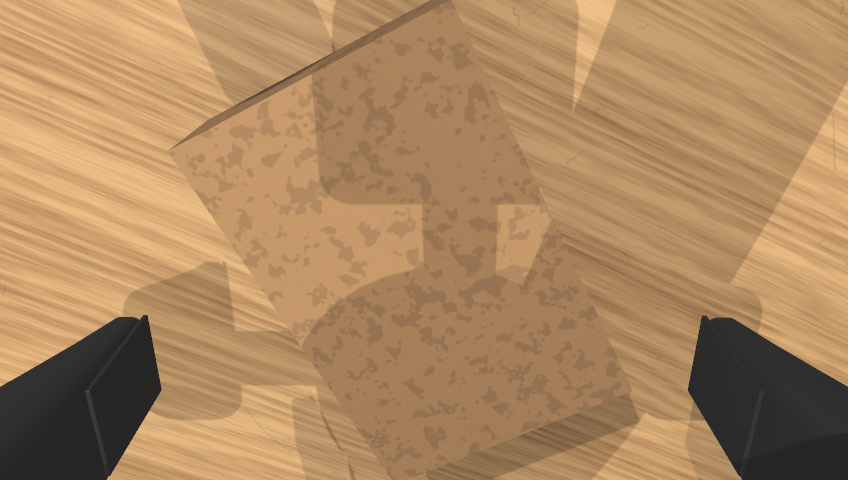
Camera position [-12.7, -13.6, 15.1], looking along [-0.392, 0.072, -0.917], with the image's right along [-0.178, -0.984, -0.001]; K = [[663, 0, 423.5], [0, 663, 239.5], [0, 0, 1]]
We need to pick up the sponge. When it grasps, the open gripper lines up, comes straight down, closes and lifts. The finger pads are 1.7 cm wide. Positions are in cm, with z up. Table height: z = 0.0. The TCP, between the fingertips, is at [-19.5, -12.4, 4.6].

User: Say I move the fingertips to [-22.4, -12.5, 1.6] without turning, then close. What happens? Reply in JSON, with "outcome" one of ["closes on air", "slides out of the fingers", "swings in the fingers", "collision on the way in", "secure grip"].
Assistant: {"outcome": "secure grip"}

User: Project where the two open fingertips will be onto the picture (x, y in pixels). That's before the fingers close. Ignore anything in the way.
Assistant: [244, 382] and [656, 383]

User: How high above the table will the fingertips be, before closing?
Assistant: 1.6 cm
